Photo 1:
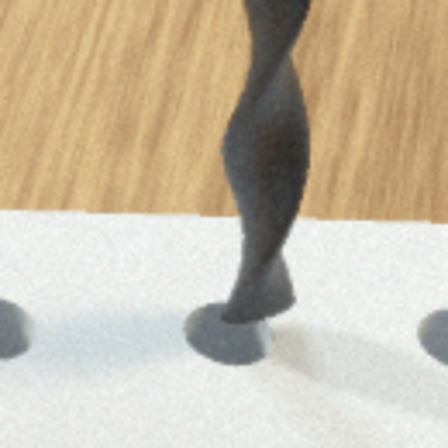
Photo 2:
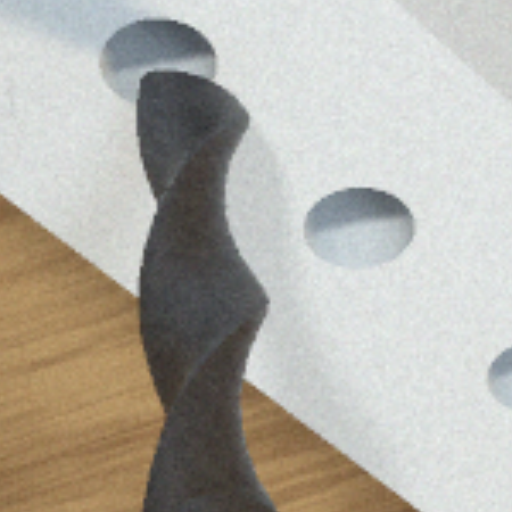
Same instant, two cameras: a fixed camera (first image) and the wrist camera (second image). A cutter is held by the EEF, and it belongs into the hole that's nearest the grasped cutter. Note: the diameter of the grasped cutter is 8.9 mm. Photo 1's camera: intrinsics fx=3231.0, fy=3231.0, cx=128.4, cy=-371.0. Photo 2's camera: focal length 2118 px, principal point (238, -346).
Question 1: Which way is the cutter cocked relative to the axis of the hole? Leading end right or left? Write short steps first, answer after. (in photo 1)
Leading end at (258, 308)
30 mm back along its center line: (270, 46)
If it were straight, that would be at (307, 73)
The difference has a component of 41.2 px left
At about 10.31 px/mm, that's 41.2 / 10.31 = 4.0 mm
Its rear end leans asin(4.0 / 30) = 8° that way, so its leading end points right
So: right

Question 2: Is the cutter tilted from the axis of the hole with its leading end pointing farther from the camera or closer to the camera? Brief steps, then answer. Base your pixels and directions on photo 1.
Leading end at (258, 308)
30 mm back along its center line: (270, 46)
If it were straight, that would be at (307, 73)
The difference has a component of 22.3 px farther from the camera
At about 6.11 px/mm, that's 22.3 / 6.11 = 3.6 mm
Its rear end leans asin(3.6 / 30) = 7° that way, so its leading end points closer to the camera
So: closer

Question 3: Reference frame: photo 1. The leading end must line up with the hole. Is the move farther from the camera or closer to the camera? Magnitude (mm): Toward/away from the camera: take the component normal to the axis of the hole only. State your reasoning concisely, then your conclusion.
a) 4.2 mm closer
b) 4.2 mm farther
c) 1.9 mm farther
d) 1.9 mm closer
Photo 1: leading end at (258, 308), hole at (229, 333)
Photo 2: leading end at (192, 97), hole at (158, 64)
Let g be the gap along the axis, d the offset away from photo 1's camera, and s the offset to the right in photo 1
s ≈ 2.4 mm
In photo 1 it looks 3.0 mm out along the axis: 0.76 g + 0.66 d = 3.0
In photo 2 it looks 2.4 mm out along the axis: 0.66 g - 0.37 d + 0.66 s = 2.4
Solving: g = 2.3 mm, d = 1.9 mm
So: d

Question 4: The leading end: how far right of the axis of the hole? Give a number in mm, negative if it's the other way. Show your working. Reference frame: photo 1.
Leading end at (258, 308), hole at (229, 333)
Gap along the axis ≈ 2.4 mm
Pushed straight in, it lands at (254, 326)
Its miss has a component of 23.6 px right
Scale that way ≈ 9.9 px/mm
Offset = 23.6 / 9.9 = 2.4 mm
So: 2.4
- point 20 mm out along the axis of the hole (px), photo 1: (260, 179)
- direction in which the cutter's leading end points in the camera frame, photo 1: [-0.03, 0.93, 0.36]
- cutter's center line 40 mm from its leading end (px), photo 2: (212, 452)
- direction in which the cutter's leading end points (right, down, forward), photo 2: [-0.05, -0.35, 0.94]
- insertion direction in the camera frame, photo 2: [0.00, -0.50, 0.86]
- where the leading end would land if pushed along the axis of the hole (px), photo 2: (192, 76)

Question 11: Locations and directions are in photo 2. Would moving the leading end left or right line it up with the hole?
left
